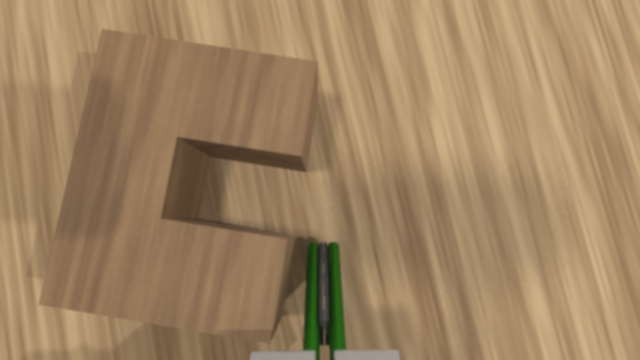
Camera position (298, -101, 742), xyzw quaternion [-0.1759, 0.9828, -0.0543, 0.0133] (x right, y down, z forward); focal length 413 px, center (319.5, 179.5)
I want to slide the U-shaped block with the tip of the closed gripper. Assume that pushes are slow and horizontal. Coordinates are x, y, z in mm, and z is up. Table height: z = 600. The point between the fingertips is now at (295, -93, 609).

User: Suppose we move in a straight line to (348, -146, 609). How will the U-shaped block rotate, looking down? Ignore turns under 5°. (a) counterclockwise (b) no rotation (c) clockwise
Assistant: a

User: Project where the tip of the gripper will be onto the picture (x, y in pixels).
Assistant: (228, 49)
